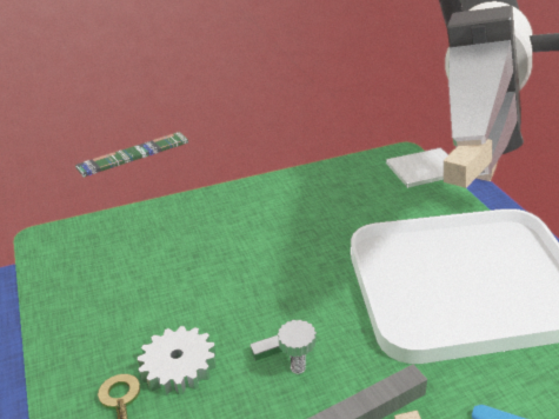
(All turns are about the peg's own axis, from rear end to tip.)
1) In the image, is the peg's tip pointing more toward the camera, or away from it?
toward
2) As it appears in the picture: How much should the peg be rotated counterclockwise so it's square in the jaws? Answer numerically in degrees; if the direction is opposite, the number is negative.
7
